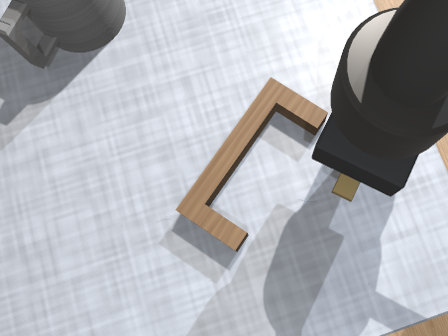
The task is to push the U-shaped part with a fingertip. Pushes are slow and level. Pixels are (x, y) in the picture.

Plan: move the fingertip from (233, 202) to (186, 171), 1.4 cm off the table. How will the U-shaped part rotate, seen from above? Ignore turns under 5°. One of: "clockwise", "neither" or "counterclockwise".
clockwise
